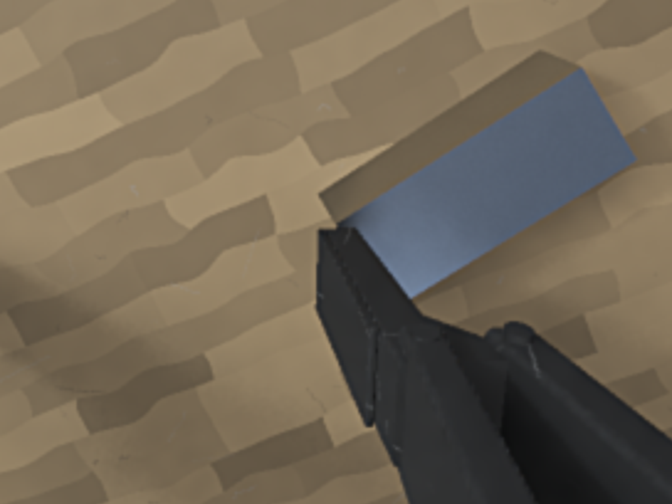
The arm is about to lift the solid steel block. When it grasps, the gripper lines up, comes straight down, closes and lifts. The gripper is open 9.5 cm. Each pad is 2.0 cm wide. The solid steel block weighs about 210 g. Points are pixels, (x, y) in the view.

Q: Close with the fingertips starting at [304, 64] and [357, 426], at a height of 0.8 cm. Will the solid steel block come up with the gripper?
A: No.
